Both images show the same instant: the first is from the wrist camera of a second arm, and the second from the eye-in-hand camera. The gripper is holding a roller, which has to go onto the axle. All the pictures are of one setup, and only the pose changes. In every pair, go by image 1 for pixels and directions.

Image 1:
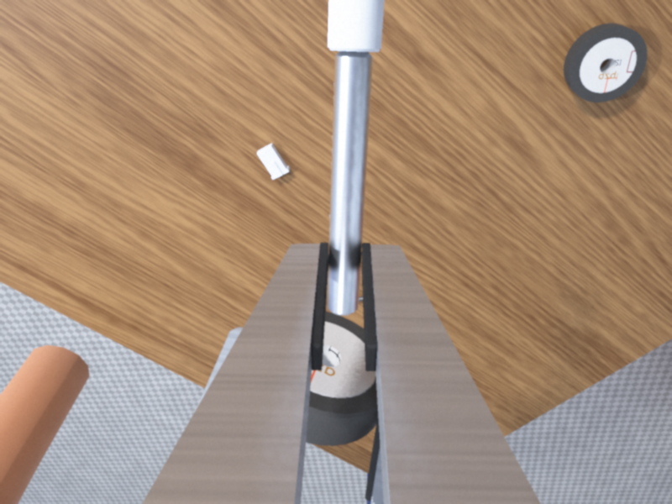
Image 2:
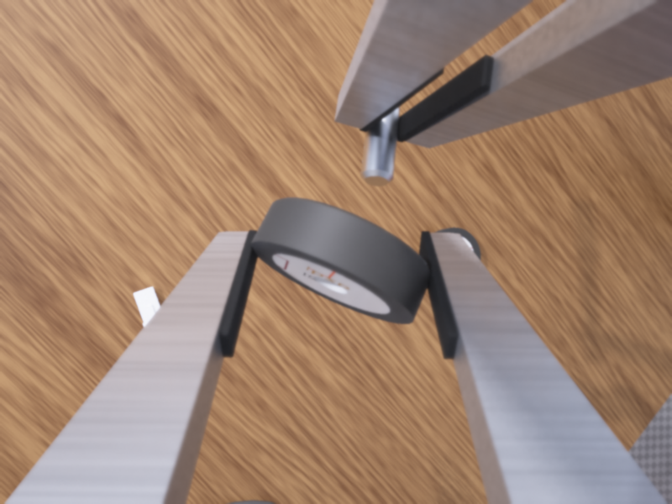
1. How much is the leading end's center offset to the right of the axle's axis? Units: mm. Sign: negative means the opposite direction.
-3.9

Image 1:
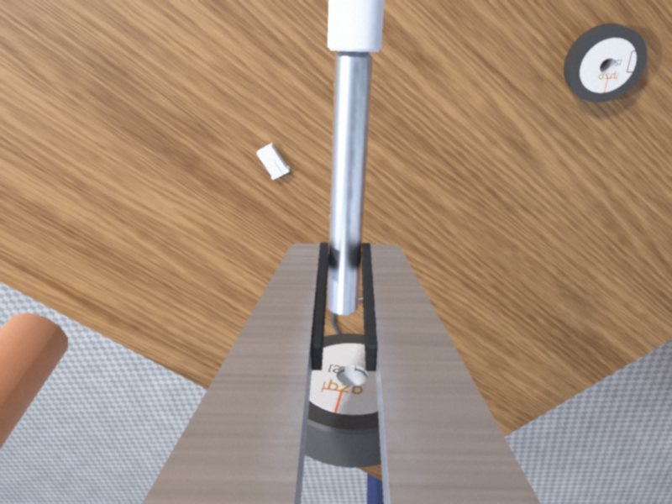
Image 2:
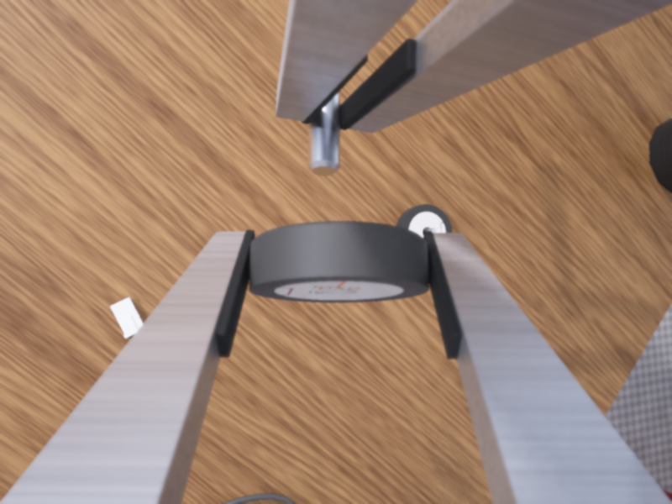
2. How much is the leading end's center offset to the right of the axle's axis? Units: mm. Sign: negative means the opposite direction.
3.6

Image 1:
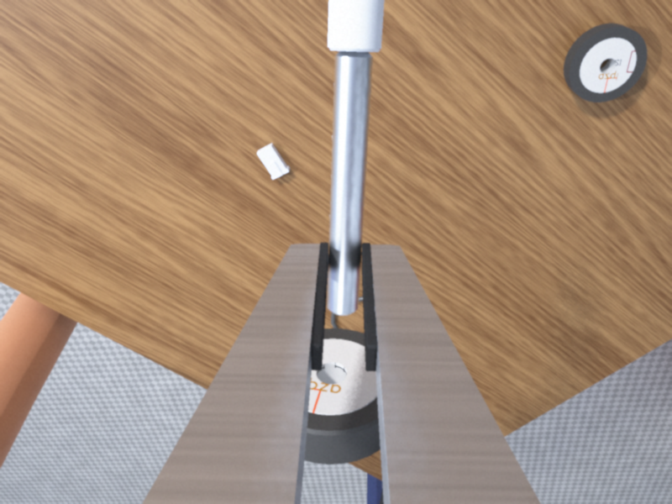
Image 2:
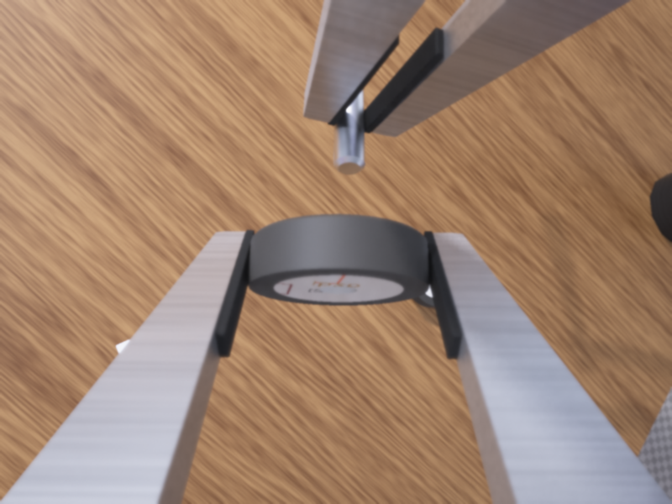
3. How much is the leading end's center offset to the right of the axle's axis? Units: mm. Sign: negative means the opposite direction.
-2.3

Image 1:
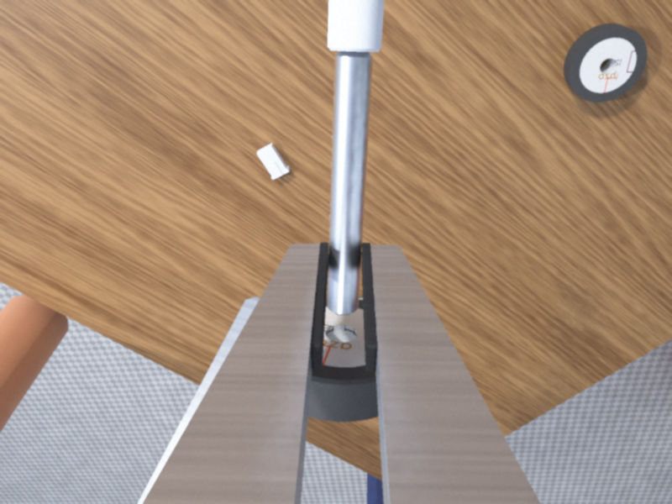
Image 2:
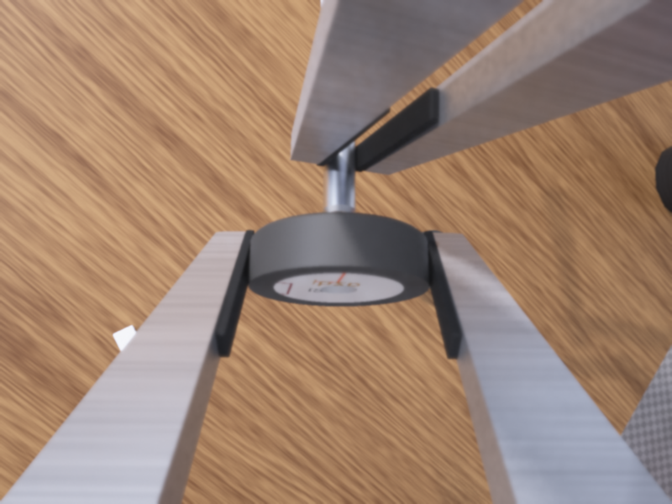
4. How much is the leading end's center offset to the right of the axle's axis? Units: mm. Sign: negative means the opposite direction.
0.0
